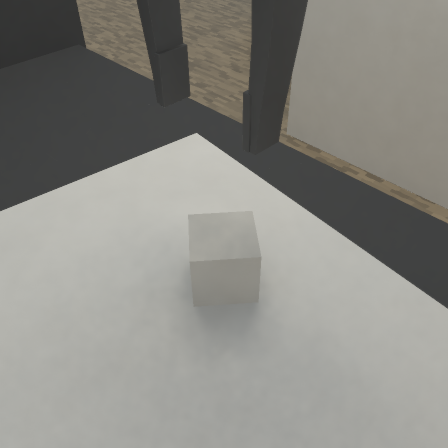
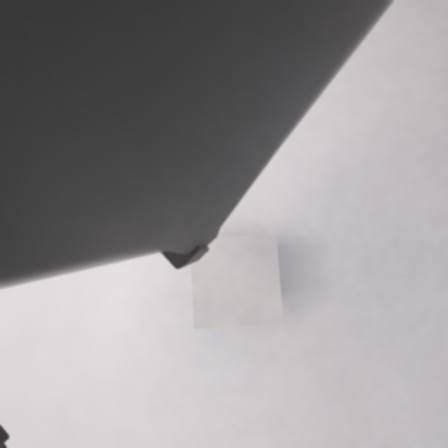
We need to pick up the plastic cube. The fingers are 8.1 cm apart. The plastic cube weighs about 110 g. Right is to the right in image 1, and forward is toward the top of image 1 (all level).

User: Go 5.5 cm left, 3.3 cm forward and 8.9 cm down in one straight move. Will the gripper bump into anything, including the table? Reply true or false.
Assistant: false
